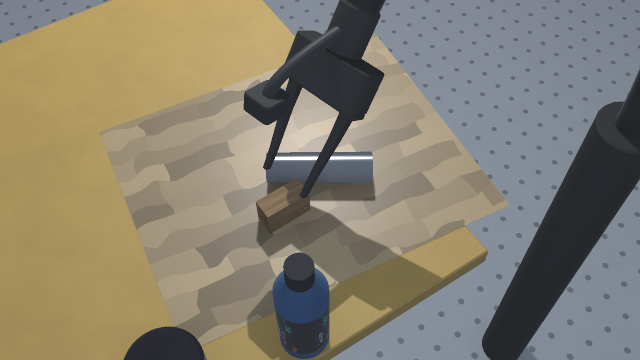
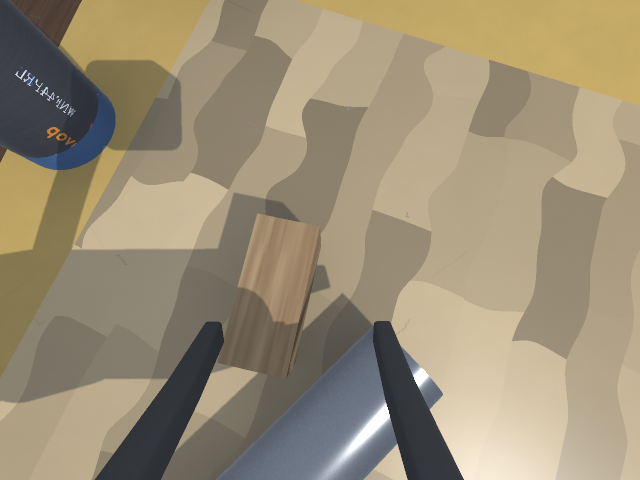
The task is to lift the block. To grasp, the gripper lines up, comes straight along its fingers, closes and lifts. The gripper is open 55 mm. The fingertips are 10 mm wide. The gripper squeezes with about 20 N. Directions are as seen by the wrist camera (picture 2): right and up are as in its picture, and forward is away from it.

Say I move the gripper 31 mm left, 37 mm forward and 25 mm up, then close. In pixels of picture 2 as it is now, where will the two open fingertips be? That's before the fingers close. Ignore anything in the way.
[180, 258] and [295, 258]

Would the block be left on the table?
Yes.
